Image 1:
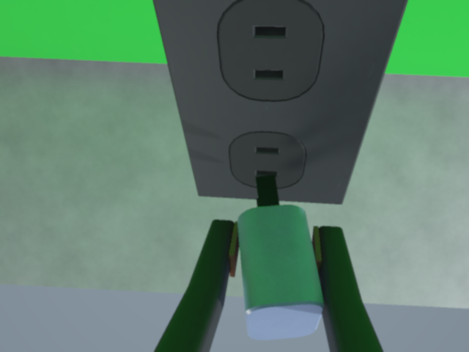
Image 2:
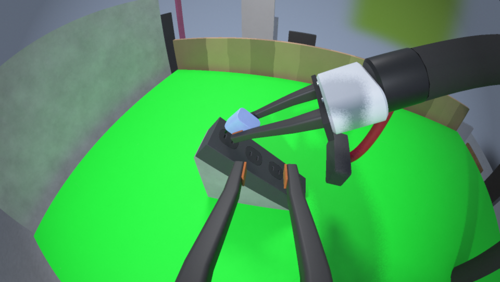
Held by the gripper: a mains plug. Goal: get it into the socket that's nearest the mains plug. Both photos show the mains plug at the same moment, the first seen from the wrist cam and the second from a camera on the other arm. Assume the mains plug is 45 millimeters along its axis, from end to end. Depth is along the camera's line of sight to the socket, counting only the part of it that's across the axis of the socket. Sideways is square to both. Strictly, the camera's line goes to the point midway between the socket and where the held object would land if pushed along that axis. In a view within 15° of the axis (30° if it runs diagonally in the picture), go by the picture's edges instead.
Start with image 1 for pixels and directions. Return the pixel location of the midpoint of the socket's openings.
(266, 162)
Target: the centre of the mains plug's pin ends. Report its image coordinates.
(265, 187)
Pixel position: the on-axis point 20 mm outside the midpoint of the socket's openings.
(263, 214)
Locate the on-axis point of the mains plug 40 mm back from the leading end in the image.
(281, 306)
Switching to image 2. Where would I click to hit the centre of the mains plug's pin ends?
(229, 134)
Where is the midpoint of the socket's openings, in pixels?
(229, 138)
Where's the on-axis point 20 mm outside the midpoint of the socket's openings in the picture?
(237, 131)
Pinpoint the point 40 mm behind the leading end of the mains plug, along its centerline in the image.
(247, 121)
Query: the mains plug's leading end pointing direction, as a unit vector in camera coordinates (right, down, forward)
[-0.57, 0.34, 0.74]
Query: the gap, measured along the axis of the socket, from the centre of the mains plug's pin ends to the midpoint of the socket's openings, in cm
0.7 cm
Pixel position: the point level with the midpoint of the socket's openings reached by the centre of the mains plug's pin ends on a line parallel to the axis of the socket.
(226, 136)
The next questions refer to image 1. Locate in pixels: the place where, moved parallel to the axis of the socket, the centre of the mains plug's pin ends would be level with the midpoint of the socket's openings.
(266, 170)
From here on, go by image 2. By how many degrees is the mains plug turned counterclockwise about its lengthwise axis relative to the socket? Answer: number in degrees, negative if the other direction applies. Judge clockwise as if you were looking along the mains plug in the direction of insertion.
+0.6
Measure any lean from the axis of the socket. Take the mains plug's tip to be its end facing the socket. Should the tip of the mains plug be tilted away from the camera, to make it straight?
No
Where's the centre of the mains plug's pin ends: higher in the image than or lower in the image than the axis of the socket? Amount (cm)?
higher, 0.4 cm
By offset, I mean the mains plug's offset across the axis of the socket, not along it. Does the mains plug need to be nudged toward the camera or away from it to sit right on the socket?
Away from it
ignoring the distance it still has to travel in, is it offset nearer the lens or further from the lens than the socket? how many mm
nearer the lens, 1 mm
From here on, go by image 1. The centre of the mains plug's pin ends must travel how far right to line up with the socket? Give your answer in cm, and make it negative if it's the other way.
0.0
